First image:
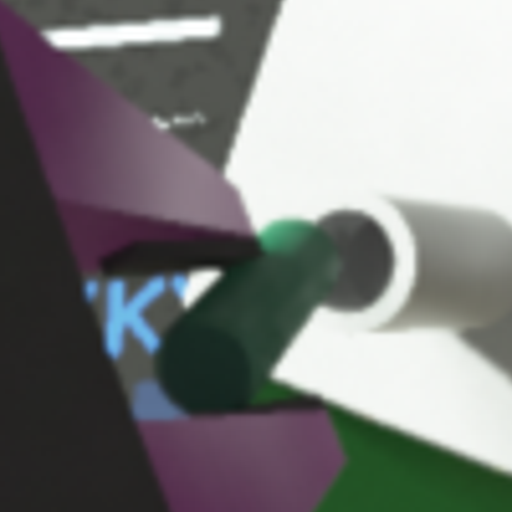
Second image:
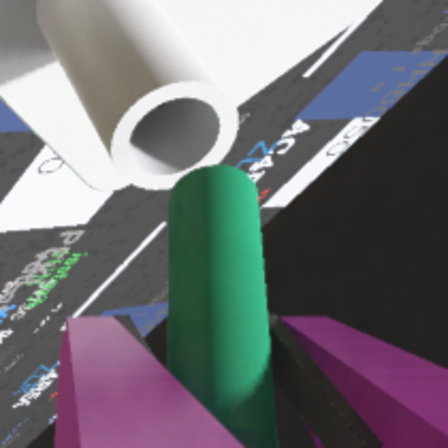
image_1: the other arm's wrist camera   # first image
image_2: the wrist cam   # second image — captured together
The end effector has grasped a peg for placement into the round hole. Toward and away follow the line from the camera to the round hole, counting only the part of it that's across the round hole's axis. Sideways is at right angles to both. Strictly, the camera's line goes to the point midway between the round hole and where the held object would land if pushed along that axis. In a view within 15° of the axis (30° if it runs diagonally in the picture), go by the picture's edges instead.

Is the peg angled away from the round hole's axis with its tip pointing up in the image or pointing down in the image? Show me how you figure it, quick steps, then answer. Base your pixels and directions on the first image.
Tip at [294, 261]
30 mm back along its center line: [245, 321]
If it were straight, that would be at [190, 256]
The difference has a component of 62.5 px down in the image
At about 9.3 px/mm, that's 62.5 / 9.3 = 6.7 mm
Its tail end leans asin(6.7 / 30) = 13° that way, so its tip points up in the image
Final answer: Up
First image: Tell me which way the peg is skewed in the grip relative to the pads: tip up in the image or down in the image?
Up
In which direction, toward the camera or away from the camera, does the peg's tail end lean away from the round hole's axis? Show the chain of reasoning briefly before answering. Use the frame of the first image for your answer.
Tip at [294, 261]
30 mm back along its center line: [245, 321]
If it were straight, that would be at [190, 256]
The difference has a component of 51.8 px toward the camera
At about 8.48 px/mm, that's 51.8 / 8.48 = 6.1 mm
Its tail end leans asin(6.1 / 30) = 12° that way, so its tip points away from the camera
Final answer: Toward
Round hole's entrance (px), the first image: [346, 261]
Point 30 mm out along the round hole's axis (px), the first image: [252, 256]
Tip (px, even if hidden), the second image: [212, 193]
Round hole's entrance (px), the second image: [174, 137]
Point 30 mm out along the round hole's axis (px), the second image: [249, 254]
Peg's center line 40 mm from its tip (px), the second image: [219, 401]
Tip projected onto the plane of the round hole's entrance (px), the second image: [174, 134]
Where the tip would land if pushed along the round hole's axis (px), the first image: [343, 263]
